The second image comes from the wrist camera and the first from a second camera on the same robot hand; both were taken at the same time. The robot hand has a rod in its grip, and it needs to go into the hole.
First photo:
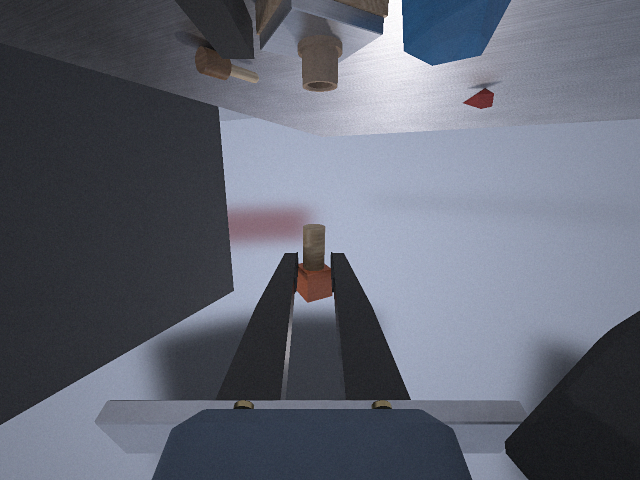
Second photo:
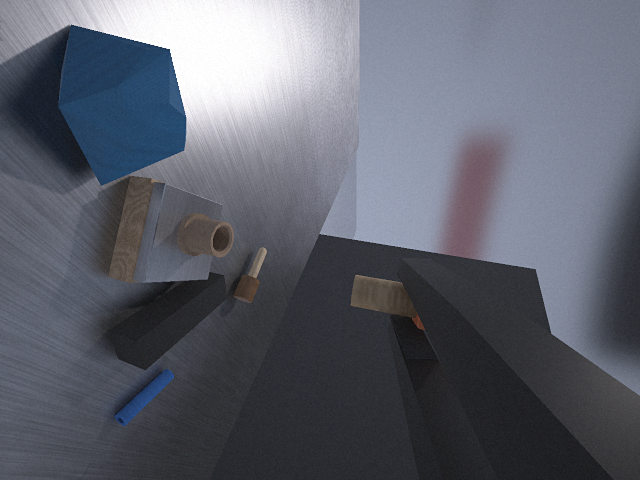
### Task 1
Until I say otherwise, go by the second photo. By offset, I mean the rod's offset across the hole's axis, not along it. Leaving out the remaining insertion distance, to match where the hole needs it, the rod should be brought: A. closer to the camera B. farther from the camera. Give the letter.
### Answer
B
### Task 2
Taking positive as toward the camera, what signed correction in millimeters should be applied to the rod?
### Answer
-10 mm
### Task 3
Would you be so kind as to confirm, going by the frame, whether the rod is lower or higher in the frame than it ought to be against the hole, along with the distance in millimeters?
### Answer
Lower, 10 mm
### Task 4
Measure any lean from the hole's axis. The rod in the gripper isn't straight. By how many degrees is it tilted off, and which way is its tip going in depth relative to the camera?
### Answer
4.4°, tip toward the camera
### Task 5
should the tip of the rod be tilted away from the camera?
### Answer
yes
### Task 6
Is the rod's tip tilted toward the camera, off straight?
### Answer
Yes.
